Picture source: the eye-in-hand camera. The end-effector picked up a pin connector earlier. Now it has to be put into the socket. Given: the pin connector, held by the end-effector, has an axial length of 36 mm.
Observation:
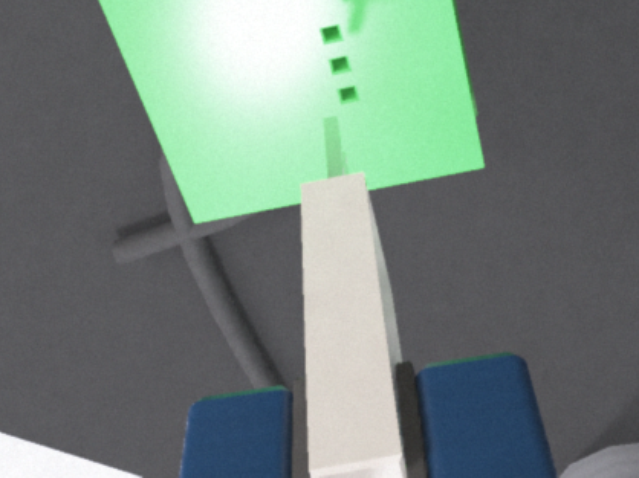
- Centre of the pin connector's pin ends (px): (339, 157)
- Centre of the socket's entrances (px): (340, 65)
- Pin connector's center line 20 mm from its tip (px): (356, 322)
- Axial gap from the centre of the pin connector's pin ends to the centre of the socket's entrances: 16 mm
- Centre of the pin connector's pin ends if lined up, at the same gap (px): (346, 156)
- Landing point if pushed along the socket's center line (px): (334, 65)
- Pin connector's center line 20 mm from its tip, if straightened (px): (349, 324)

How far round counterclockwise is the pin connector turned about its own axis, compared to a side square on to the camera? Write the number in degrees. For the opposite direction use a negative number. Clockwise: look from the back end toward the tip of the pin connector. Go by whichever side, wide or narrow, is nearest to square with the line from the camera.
6

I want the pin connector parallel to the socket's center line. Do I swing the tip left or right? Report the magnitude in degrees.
2° right

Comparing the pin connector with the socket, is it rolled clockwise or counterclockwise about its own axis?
Clockwise
